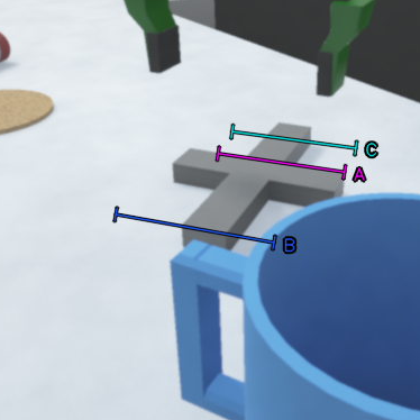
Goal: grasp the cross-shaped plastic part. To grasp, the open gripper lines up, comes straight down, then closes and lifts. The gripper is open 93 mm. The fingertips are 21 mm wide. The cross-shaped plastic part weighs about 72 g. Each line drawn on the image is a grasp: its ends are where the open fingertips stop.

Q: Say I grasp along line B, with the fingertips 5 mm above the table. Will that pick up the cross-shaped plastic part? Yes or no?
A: Yes
